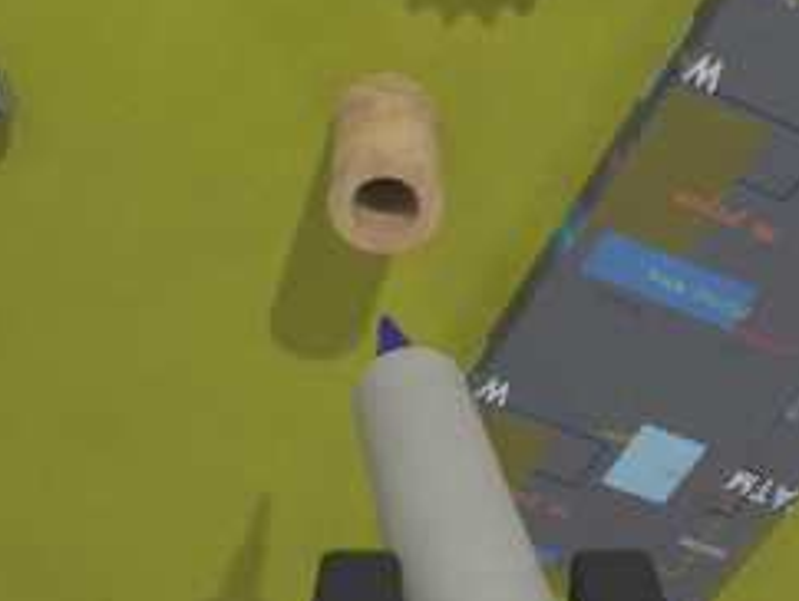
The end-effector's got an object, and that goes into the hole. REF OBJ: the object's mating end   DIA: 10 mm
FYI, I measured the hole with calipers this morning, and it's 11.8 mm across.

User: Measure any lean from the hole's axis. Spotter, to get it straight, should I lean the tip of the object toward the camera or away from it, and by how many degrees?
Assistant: Toward the camera, 14°
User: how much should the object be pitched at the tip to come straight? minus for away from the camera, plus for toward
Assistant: +14°
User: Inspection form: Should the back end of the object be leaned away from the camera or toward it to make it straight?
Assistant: The back end should be leaned 14° away from the camera.
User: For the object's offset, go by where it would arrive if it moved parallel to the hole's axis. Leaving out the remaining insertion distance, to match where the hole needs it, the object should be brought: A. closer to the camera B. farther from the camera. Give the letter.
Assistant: A
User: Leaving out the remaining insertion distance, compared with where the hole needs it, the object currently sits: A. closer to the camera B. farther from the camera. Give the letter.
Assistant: B
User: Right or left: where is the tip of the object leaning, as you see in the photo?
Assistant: left
